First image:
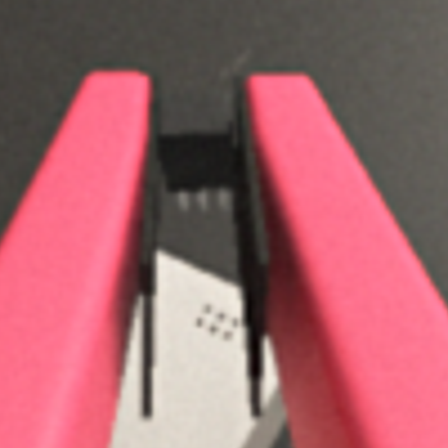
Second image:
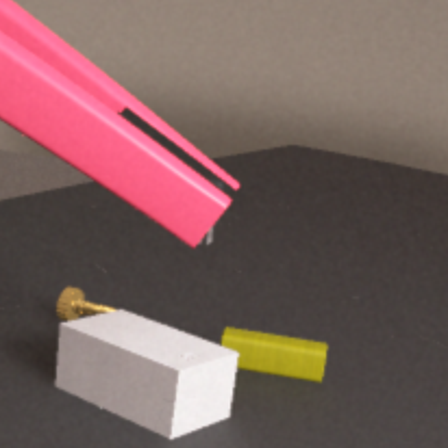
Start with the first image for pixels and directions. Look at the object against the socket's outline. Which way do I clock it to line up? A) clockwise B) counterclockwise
A
